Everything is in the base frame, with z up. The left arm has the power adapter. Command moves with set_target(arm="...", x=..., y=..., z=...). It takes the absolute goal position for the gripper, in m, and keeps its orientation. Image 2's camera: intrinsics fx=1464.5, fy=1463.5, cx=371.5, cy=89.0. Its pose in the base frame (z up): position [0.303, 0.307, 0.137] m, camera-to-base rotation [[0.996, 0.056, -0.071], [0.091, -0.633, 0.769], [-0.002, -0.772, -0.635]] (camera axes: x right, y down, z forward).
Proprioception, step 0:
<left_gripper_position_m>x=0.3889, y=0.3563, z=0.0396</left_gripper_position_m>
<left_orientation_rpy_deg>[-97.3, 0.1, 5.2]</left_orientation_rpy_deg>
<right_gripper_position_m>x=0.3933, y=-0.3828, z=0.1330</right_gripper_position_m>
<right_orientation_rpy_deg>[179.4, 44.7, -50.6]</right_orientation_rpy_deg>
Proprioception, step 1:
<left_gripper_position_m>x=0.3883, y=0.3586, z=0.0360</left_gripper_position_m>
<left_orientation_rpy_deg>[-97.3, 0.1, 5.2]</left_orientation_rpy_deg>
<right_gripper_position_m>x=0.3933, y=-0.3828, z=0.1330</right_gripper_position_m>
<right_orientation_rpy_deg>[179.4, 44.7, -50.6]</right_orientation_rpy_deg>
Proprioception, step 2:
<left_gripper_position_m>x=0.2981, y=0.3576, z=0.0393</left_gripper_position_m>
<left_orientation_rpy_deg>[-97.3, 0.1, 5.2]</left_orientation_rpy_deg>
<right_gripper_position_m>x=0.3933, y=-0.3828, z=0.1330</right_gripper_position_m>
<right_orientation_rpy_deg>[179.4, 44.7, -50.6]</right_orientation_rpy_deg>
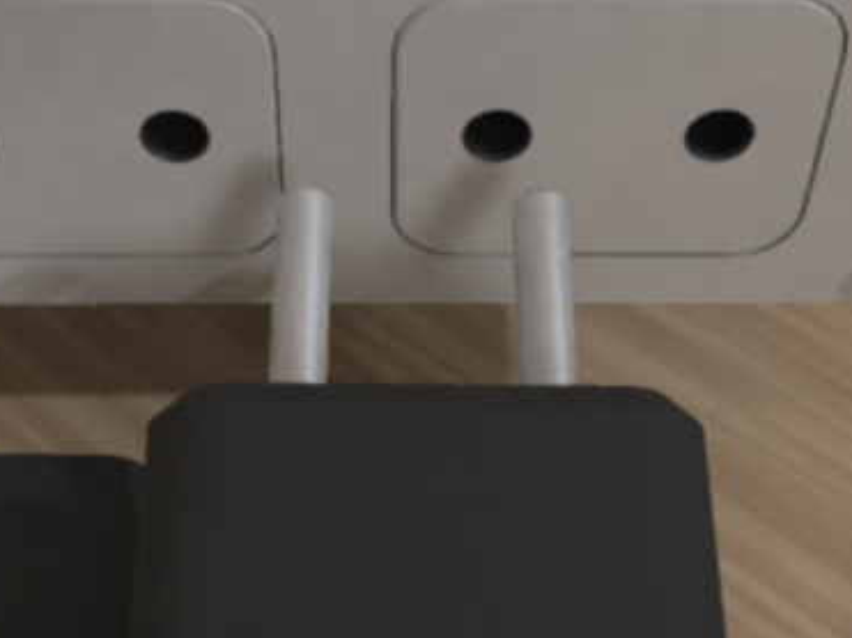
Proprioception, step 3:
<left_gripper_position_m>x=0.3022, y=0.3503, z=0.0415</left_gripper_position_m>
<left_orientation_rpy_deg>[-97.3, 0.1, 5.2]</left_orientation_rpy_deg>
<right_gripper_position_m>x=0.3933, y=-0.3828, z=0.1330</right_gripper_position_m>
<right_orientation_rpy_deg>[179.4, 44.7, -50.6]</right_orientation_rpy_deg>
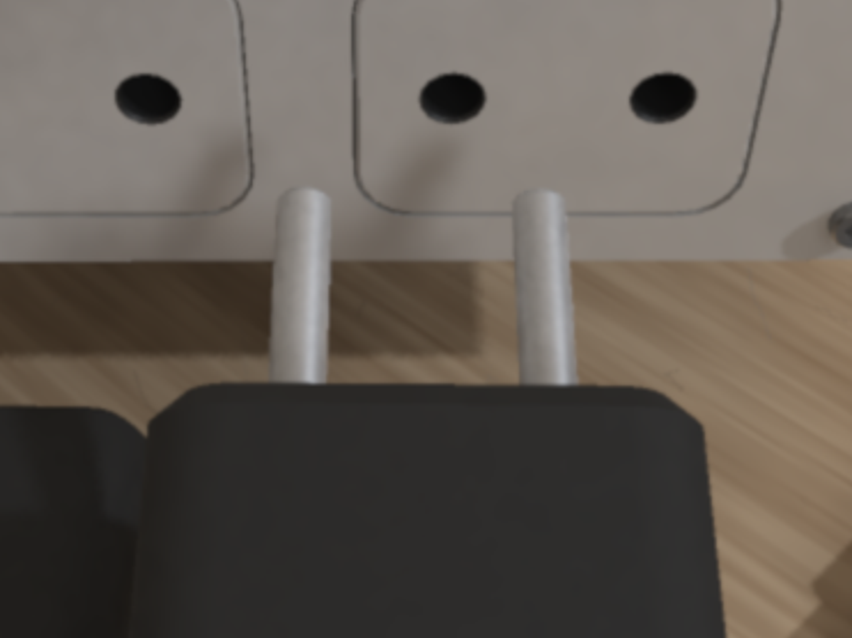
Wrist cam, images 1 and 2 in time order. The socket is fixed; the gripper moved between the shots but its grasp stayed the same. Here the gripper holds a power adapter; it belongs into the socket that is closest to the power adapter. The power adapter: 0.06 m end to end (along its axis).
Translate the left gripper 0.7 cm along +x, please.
set_target(arm="left", x=0.3092, y=0.3503, z=0.0415)
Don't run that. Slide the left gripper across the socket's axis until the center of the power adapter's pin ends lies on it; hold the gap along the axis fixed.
set_target(arm="left", x=0.3149, y=0.3515, z=0.0390)
